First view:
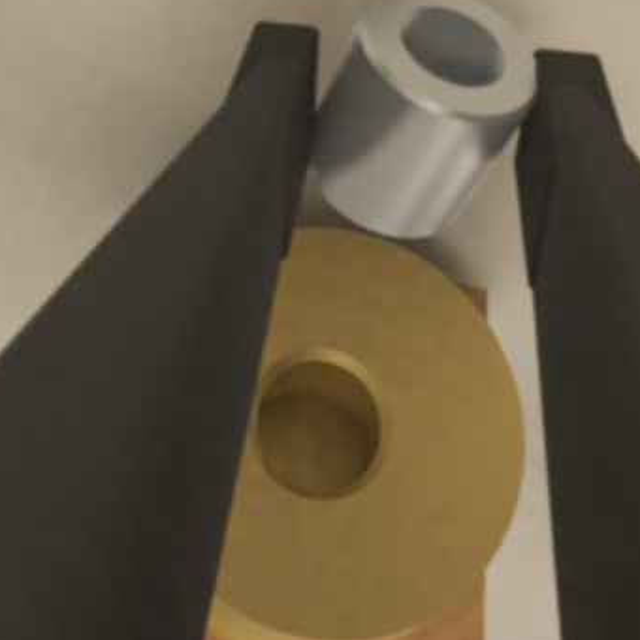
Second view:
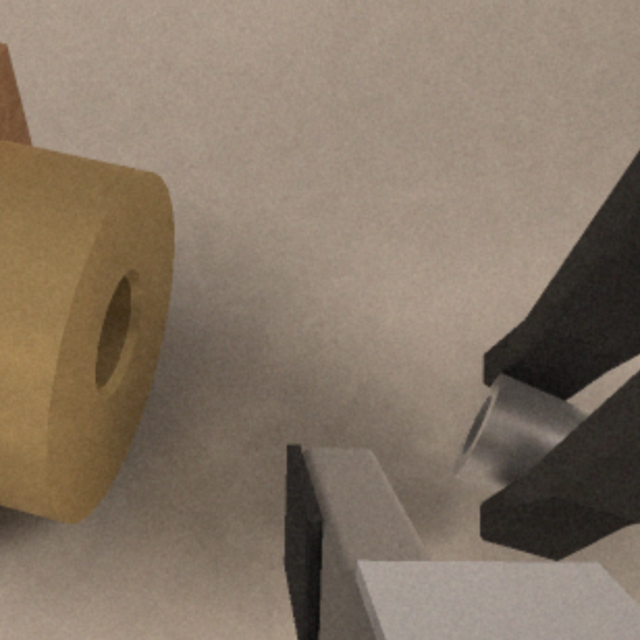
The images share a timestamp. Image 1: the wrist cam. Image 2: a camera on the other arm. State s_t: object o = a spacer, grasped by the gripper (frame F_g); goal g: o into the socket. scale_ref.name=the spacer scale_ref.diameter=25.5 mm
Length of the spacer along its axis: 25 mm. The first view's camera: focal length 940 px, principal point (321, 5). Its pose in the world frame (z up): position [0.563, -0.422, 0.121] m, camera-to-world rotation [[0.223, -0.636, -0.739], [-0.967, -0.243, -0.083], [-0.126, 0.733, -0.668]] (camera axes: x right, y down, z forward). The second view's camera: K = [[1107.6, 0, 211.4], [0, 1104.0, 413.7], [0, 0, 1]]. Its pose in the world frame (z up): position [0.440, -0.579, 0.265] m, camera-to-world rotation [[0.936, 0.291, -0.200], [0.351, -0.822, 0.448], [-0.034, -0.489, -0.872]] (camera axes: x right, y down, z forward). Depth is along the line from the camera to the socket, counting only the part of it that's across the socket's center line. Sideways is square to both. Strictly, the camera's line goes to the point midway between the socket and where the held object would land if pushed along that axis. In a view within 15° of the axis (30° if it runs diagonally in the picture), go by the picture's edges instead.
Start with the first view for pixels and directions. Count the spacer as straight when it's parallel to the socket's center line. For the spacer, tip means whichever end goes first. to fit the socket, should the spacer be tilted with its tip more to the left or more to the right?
right
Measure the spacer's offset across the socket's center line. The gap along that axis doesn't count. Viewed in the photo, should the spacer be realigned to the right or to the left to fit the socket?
Right
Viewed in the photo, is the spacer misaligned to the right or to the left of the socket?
Left
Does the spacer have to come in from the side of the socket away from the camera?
Yes
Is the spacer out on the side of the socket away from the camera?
Yes
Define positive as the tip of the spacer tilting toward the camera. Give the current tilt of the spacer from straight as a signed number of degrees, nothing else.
10
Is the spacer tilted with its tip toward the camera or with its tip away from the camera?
It's tilted 10° with its tip toward the camera.
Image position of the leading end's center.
(387, 164)
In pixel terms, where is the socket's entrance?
(321, 420)
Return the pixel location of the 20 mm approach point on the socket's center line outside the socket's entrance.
(338, 386)
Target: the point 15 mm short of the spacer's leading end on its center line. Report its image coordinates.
(424, 97)
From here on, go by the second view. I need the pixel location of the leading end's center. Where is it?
(476, 424)
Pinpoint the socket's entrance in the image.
(119, 334)
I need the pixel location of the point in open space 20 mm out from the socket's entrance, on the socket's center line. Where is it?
(203, 354)
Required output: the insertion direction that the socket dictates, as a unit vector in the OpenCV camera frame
[-0.95, -0.24, 0.17]
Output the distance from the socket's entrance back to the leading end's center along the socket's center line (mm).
82.3
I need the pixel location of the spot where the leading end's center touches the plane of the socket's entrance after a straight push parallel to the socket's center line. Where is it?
(131, 340)
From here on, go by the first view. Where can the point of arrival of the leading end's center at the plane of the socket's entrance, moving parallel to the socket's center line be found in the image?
(302, 365)
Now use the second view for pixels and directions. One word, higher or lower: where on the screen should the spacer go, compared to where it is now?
higher
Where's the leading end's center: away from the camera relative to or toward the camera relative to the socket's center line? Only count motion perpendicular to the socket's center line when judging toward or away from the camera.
Away
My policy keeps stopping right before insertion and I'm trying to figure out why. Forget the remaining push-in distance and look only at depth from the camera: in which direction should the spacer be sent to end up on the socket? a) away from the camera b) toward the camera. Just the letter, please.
b
